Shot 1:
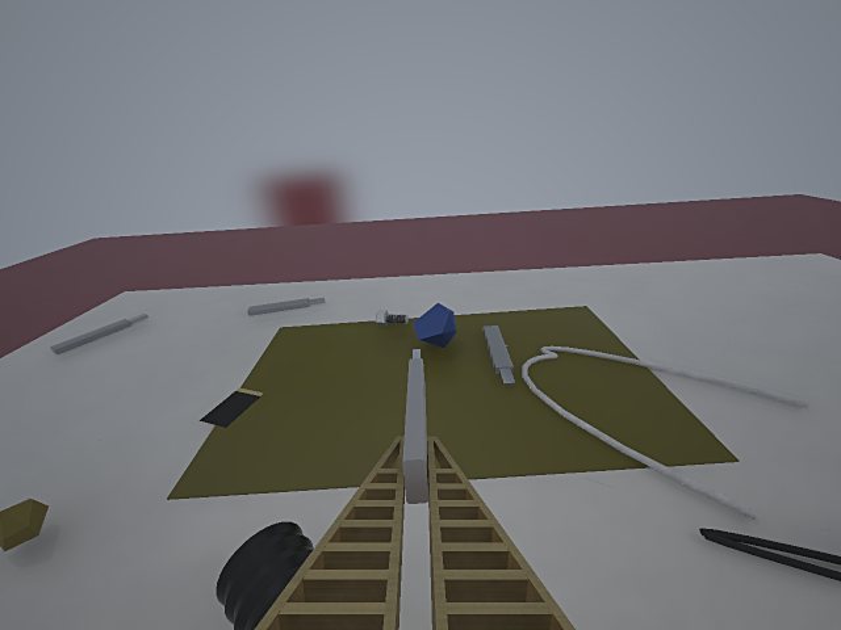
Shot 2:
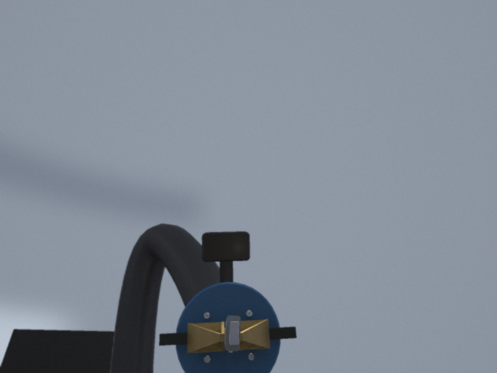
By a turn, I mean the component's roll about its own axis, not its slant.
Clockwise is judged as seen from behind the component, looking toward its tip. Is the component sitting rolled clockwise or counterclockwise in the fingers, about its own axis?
Counterclockwise
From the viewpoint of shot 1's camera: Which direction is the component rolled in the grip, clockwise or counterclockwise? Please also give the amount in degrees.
4.5° counterclockwise
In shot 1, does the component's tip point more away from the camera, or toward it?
Away
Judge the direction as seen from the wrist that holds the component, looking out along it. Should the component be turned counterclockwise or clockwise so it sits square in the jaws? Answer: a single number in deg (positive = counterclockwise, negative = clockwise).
-4.5
